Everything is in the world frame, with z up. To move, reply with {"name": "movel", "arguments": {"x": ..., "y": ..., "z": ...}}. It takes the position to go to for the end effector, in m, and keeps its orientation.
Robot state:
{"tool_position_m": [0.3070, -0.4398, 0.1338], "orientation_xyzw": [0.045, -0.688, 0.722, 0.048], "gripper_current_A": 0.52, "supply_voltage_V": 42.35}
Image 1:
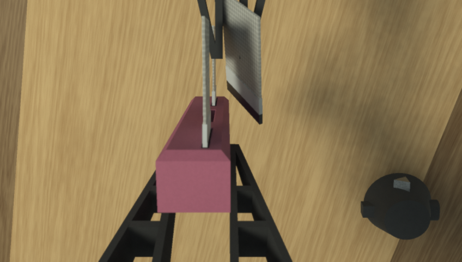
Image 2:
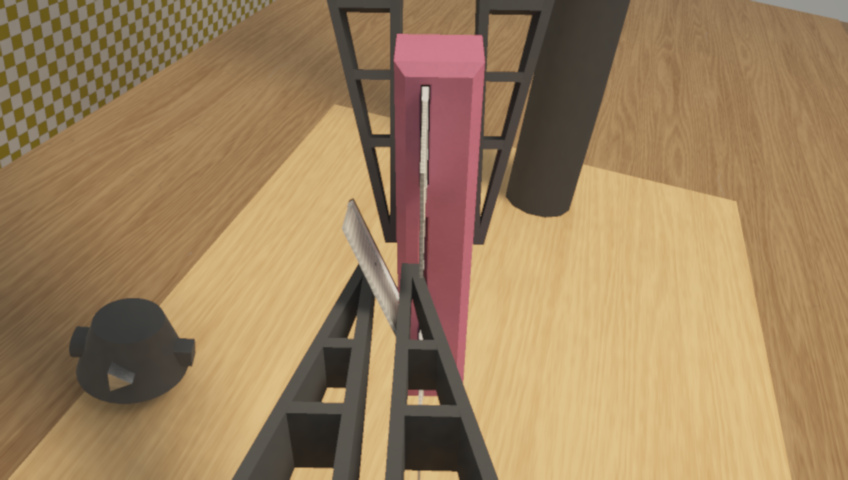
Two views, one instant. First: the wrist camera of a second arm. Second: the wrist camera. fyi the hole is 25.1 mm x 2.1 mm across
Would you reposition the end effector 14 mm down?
{"name": "movel", "arguments": {"x": 0.3070, "y": -0.4398, "z": 0.1198}}
